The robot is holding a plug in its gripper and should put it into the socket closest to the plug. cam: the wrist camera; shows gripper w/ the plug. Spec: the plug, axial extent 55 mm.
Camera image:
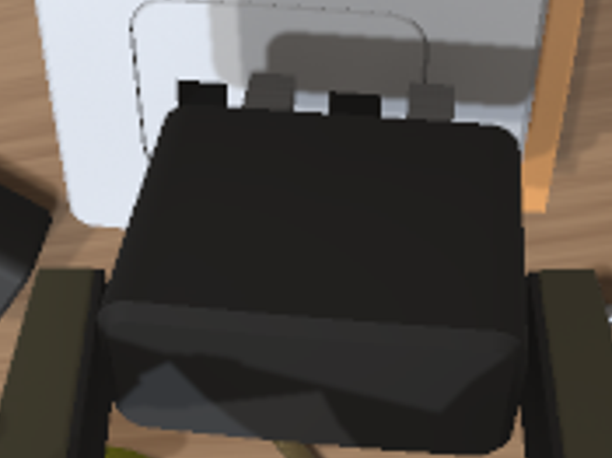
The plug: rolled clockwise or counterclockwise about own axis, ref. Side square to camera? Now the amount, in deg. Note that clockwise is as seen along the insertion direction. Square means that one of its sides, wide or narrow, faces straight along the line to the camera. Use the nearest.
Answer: 5° counterclockwise
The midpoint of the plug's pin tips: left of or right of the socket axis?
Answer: Right
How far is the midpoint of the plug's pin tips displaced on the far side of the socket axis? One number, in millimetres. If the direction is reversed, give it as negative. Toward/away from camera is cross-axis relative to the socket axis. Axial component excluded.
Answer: -4.9
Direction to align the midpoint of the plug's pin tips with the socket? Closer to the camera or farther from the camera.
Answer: Farther
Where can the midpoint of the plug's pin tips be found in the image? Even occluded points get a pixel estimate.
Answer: (352, 88)
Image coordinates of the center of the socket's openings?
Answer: (277, 101)
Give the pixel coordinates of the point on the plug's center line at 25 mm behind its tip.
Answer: (335, 207)
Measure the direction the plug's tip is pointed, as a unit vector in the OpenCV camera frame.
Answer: [0.12, -0.61, 0.78]
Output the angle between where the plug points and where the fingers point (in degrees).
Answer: 9
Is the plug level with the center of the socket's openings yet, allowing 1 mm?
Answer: Yes
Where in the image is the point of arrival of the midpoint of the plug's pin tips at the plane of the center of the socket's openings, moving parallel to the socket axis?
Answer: (352, 87)
